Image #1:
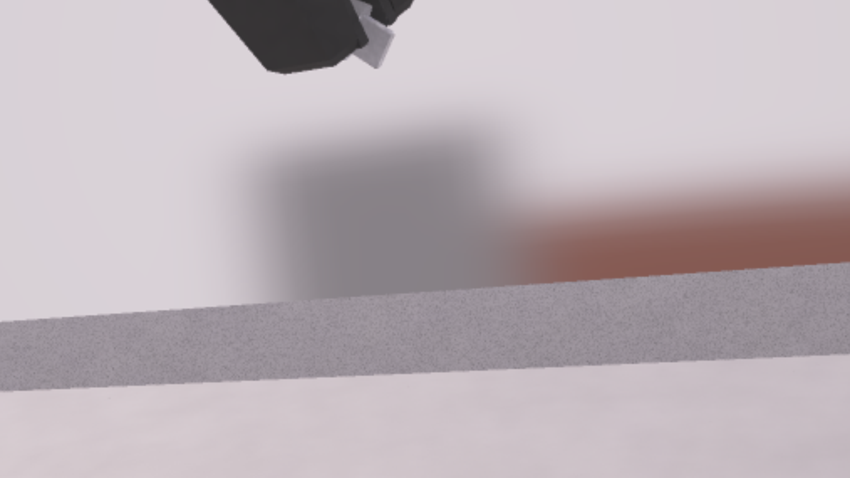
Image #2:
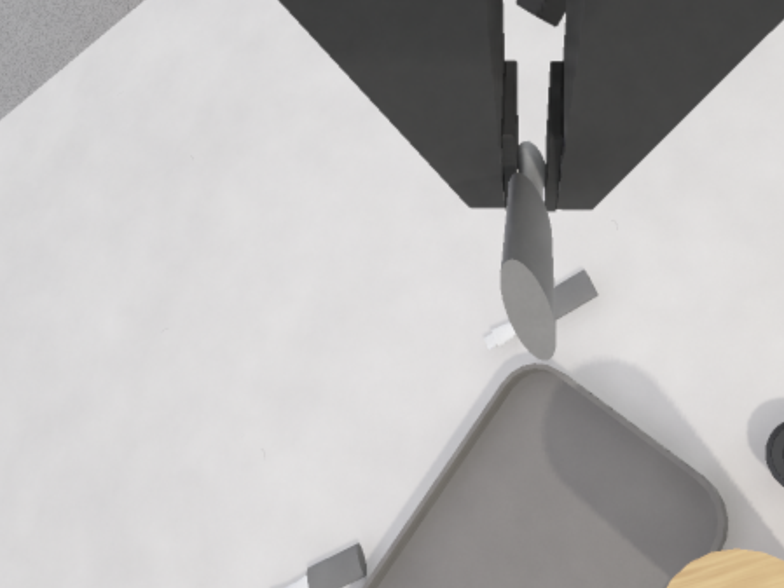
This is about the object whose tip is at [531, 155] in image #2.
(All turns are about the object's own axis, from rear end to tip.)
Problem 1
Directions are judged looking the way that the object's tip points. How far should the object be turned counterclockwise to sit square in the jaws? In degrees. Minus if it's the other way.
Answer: -19

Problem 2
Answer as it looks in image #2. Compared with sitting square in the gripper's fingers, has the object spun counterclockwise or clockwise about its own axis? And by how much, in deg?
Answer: Counterclockwise, 19°

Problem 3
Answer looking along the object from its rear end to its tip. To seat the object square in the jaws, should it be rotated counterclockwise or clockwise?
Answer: Clockwise

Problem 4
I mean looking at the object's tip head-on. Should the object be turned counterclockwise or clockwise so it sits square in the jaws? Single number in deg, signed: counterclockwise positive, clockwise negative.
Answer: 19
